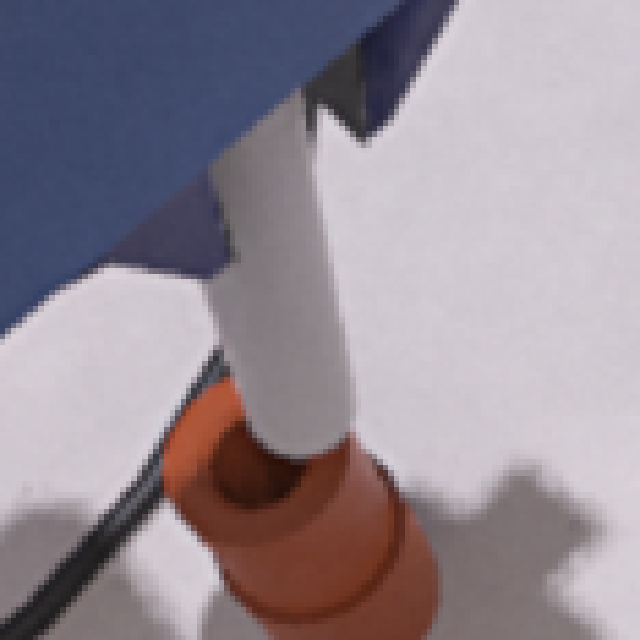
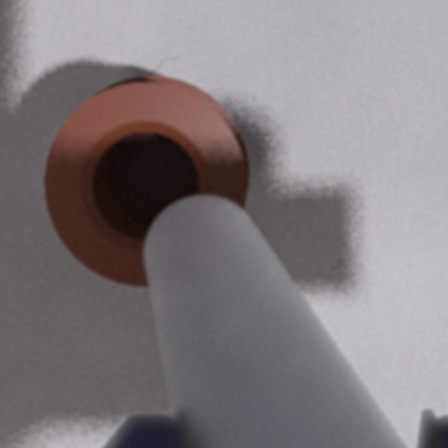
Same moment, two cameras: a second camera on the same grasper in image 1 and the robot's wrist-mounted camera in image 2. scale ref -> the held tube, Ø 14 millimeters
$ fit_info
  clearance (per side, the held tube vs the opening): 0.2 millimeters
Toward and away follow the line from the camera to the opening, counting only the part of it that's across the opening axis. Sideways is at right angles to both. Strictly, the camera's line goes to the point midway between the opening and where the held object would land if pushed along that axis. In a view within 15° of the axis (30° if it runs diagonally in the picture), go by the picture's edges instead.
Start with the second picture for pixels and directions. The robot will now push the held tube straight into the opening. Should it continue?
No. Tilt the held tube's tail end 5 degrees left and 7 degrees up in the image, pivoting on its tip. Shift the held tube 7.4 mm left and 6.8 mm up in the image. Then guide it straight in.
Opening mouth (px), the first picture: [256, 454]
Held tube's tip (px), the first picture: [302, 405]
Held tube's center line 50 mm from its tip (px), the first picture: [236, 164]
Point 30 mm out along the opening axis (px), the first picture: [178, 345]
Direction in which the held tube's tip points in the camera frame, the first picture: [0.04, 0.48, 0.88]
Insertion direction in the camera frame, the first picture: [0.19, 0.49, 0.85]
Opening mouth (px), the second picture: [145, 187]
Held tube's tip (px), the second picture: [202, 253]
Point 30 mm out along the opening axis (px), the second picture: [131, 210]
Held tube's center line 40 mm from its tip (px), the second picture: [256, 385]
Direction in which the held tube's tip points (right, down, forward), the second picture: [-0.10, -0.34, 0.93]
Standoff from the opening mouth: 12.7 mm
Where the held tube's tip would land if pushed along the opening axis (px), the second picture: [201, 239]
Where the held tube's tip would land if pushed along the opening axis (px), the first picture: [328, 448]

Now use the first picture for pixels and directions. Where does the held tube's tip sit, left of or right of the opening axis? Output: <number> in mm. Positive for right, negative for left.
8.5

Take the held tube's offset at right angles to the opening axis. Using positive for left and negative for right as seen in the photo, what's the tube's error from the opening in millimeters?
-8.5 mm
